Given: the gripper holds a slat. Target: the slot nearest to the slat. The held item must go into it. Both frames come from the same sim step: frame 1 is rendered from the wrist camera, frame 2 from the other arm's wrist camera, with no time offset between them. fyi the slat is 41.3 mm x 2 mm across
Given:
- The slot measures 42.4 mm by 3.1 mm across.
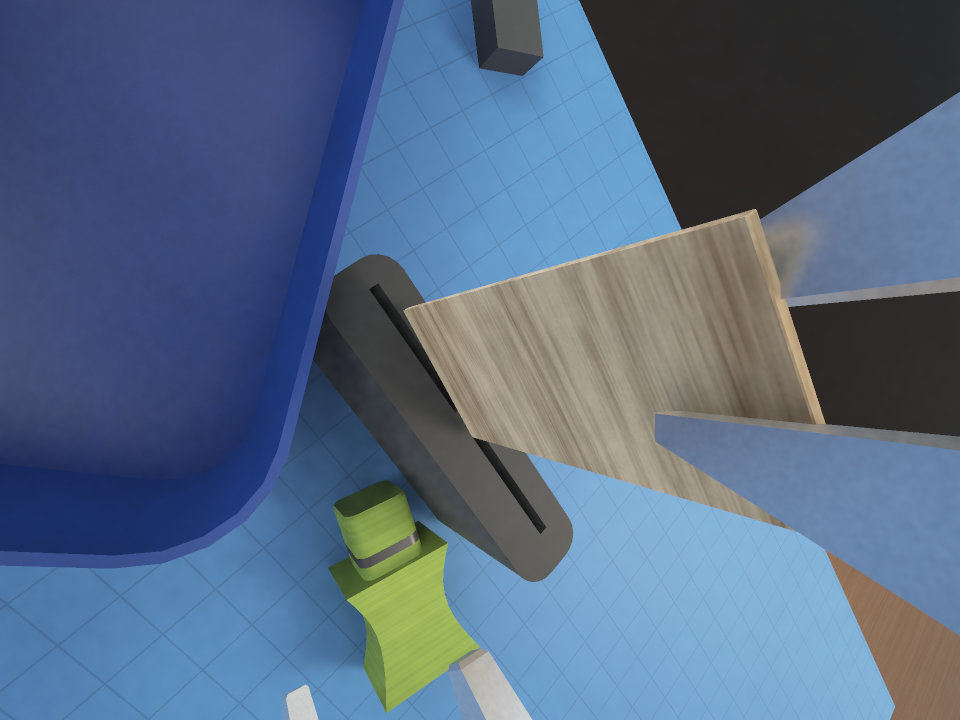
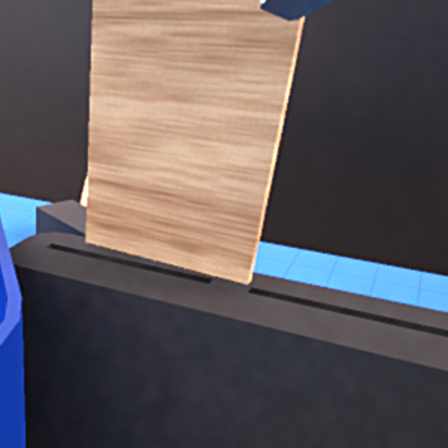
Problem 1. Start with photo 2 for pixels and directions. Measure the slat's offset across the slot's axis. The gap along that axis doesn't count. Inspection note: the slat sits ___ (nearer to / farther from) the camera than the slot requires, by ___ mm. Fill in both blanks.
Nearer to, 2 mm
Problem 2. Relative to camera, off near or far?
Near
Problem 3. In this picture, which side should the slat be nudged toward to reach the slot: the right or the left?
It should be nudged toward the left.
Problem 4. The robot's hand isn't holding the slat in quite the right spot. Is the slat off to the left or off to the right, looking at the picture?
It's off to the right.
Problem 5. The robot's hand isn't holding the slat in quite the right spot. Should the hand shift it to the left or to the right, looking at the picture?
It should shift it to the left.
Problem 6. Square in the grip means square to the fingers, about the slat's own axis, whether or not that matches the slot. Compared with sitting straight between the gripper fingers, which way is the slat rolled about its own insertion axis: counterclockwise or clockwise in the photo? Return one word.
counterclockwise
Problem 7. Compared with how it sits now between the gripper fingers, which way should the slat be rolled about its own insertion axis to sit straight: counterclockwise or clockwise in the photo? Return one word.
clockwise
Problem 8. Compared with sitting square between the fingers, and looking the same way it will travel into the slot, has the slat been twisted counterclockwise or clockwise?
counterclockwise
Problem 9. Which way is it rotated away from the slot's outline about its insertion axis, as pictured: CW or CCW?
CW
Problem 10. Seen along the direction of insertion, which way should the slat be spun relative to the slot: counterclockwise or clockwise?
It should be spun counterclockwise.
